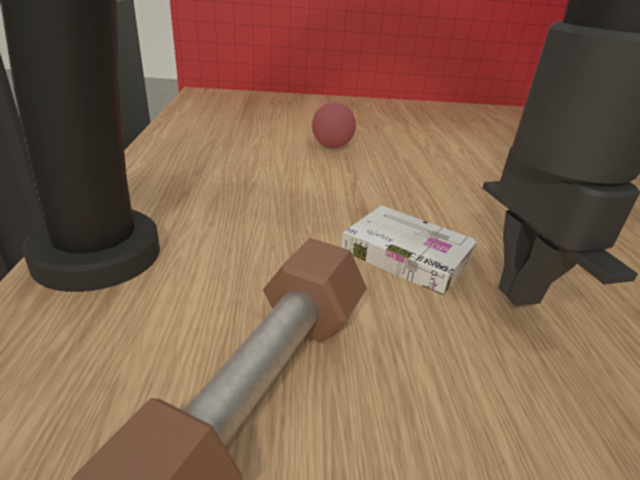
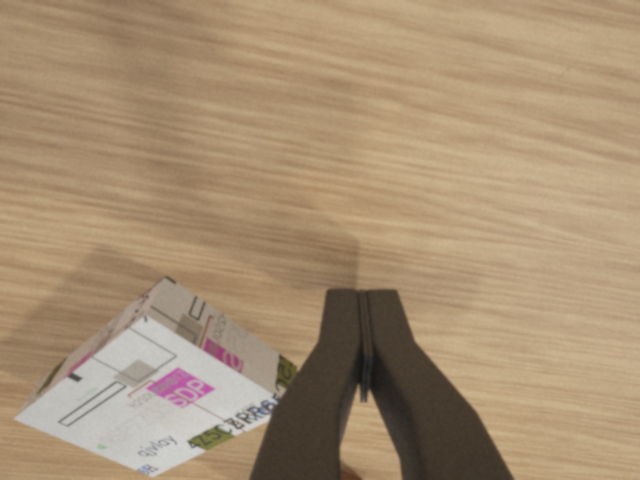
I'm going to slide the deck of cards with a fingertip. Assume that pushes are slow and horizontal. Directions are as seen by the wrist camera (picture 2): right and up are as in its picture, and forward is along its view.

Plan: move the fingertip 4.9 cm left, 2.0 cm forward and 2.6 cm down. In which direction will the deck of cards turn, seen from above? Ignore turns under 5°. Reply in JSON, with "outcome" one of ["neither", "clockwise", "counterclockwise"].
{"outcome": "neither"}
